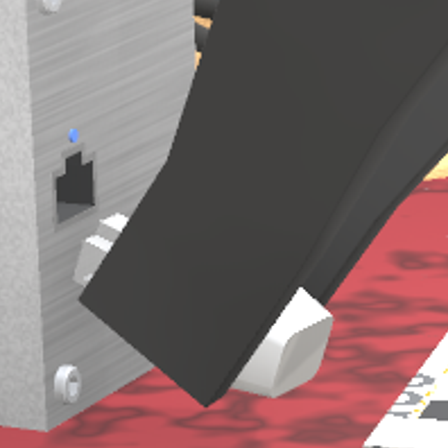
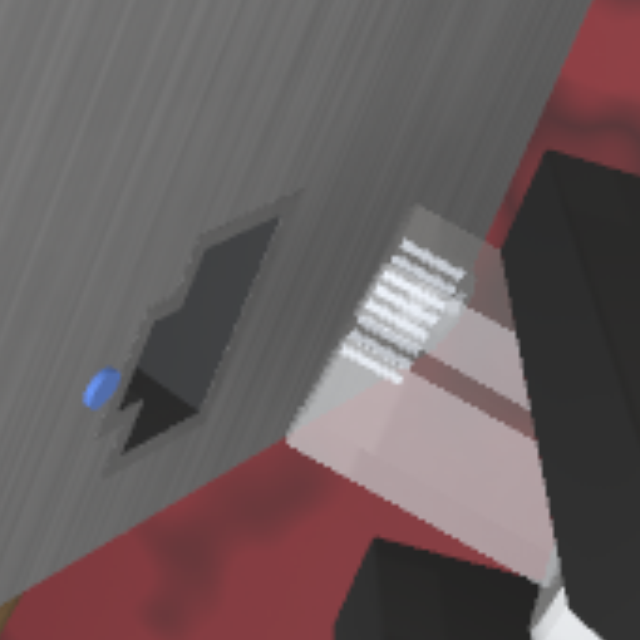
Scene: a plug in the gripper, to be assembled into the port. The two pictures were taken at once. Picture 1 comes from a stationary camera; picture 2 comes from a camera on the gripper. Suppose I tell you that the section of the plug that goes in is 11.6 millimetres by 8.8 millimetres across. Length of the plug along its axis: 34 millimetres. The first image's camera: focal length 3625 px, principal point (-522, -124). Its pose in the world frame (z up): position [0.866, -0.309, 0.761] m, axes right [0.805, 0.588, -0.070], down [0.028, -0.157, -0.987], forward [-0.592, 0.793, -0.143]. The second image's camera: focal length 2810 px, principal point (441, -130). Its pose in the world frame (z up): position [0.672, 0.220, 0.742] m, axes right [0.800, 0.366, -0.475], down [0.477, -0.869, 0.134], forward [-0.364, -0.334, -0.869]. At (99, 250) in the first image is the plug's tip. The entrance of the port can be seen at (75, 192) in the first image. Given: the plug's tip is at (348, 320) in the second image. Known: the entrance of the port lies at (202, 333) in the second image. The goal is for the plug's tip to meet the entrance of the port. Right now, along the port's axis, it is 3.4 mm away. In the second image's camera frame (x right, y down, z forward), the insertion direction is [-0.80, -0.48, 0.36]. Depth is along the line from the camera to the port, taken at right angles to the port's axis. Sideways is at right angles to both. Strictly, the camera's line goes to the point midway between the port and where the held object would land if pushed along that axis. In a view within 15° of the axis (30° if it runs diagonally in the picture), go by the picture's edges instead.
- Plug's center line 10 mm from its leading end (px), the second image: (525, 419)
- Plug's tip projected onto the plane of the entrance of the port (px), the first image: (78, 248)
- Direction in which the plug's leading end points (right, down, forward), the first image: [-0.72, -0.37, 0.58]

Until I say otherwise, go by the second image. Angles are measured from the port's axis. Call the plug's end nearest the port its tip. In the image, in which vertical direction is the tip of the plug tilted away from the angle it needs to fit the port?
Down

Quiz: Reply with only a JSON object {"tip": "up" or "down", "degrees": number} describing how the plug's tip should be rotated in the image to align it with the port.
{"tip": "up", "degrees": 5}

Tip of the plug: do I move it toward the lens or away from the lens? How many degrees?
Away from the lens, 20°
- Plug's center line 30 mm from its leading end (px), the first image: (275, 342)

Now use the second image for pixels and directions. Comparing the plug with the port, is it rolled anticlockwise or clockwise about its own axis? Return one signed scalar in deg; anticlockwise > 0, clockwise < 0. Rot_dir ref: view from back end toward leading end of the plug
1
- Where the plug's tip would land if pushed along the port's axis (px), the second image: (295, 284)
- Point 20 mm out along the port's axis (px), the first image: (202, 203)

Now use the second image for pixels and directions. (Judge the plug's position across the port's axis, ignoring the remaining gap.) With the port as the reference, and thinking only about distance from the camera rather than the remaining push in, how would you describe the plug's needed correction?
Closer to the camera

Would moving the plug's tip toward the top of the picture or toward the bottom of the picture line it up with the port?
Down

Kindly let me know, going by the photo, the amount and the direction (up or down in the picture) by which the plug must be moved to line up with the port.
Down, 4.4 mm
